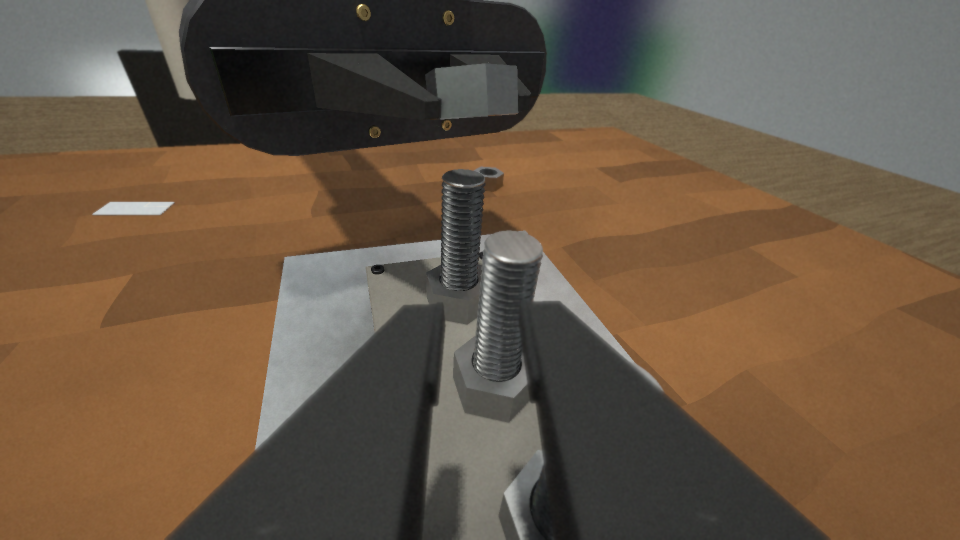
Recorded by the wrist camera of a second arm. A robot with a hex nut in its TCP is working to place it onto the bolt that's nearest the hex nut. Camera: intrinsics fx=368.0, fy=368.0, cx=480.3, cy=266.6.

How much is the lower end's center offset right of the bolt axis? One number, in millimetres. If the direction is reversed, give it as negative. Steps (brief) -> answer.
Lower end at [473, 117], bolt at [463, 176]
Gap along the axis ≈ 20.3 mm
Pushed straight on, it lands at [469, 176]
Its miss has a component of 5.7 px right
Scale that way ≈ 2.79 px/mm
Offset = 5.7 / 2.79 = 2.0 mm
Answer: +2.0
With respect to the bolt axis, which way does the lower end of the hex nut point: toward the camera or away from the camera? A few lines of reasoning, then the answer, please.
Lower end at [473, 117]
10 mm back along its center line: [470, 83]
If it were straight, that would be at [475, 83]
The difference has a component of 1.3 px away from the camera
At about 0.57 px/mm, that's 1.3 / 0.57 = 2.3 mm
Its top leans asin(2.3 / 10) = 13° that way, so its lower end points toward the camera
Answer: toward
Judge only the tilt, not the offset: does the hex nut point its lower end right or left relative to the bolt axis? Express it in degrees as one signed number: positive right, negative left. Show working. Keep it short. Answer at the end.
Lower end at [473, 117]
10 mm back along its center line: [470, 83]
If it were straight, that would be at [475, 83]
The difference has a component of 4.2 px left
At about 3.19 px/mm, that's 4.2 / 3.19 = 1.3 mm
Its top leans asin(1.3 / 10) = 7° that way, so its lower end points right
Answer: +7
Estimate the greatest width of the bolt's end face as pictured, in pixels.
40 px
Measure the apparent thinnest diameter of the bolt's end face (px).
15 px
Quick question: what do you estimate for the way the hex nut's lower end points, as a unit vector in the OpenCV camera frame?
[0.06, 0.92, 0.38]
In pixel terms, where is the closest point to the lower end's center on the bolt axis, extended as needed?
[466, 117]
